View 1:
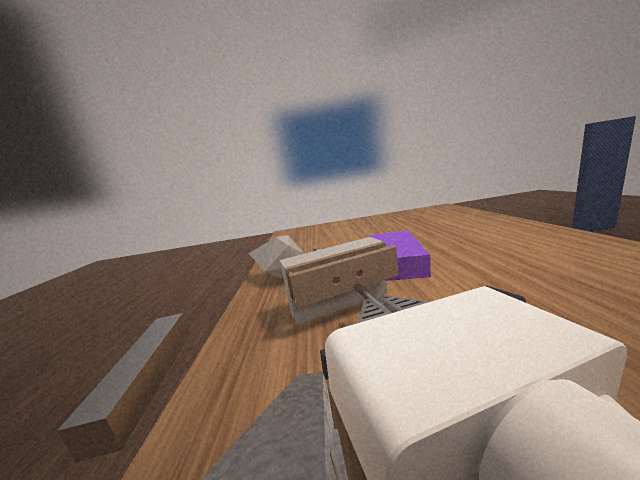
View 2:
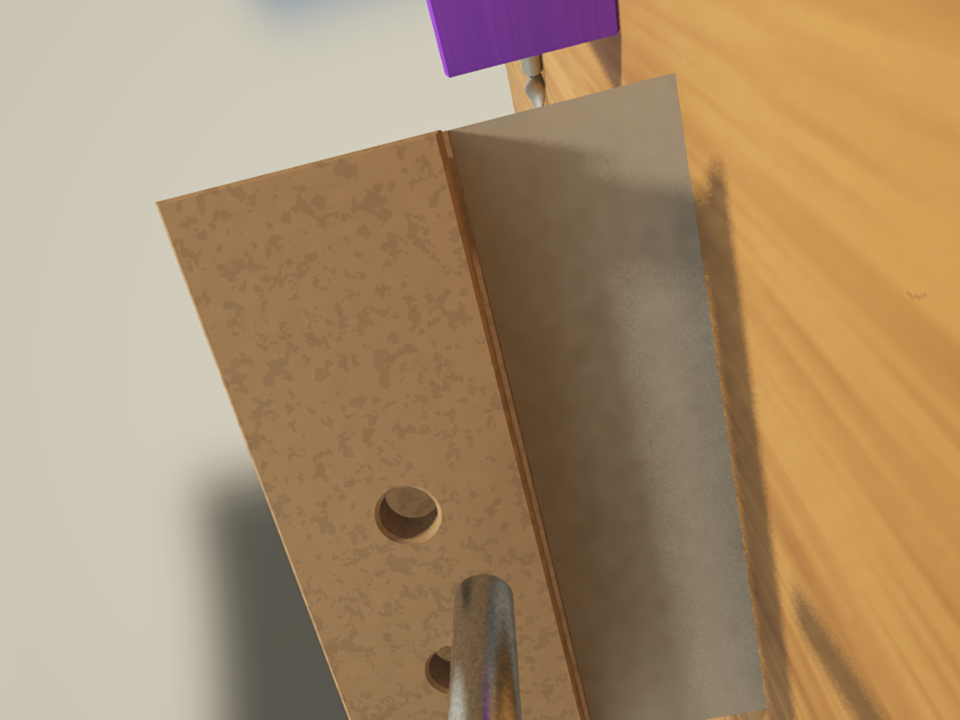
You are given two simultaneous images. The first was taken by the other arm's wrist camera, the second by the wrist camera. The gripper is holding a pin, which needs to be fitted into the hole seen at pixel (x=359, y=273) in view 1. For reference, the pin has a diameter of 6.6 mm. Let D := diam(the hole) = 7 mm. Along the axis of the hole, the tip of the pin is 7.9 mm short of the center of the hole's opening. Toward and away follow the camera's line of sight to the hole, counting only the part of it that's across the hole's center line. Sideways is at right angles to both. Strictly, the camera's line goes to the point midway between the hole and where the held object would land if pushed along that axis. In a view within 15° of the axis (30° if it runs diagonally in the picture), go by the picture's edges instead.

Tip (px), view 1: (357, 286)

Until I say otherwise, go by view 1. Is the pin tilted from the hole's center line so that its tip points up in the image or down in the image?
Up
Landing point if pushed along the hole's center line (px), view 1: (353, 283)
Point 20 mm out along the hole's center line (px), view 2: (385, 628)
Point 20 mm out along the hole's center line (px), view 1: (371, 281)

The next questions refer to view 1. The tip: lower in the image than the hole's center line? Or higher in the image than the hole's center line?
Lower

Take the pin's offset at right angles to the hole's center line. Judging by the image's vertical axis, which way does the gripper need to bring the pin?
Up
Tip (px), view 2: (483, 598)

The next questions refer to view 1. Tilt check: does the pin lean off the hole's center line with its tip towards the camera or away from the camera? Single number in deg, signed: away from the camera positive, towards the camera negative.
2

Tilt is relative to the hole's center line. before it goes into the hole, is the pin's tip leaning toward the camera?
no
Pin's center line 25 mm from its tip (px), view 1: (371, 299)
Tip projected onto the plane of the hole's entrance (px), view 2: (483, 557)
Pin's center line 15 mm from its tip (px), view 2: (484, 708)
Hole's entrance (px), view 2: (408, 515)
